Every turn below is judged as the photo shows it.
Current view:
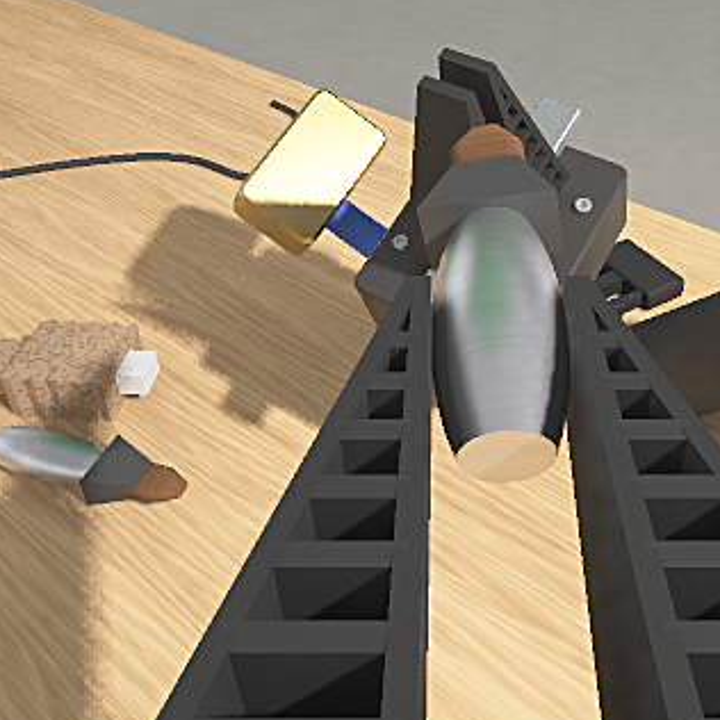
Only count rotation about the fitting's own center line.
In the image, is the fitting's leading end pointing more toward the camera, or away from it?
Away

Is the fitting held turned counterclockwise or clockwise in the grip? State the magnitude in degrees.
Counterclockwise, 10°
